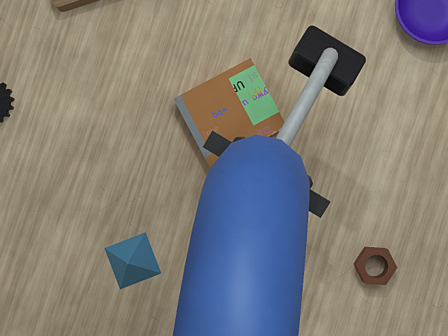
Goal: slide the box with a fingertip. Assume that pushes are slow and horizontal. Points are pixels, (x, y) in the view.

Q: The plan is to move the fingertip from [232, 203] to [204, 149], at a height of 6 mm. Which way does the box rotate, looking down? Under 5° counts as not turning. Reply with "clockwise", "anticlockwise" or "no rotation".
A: clockwise
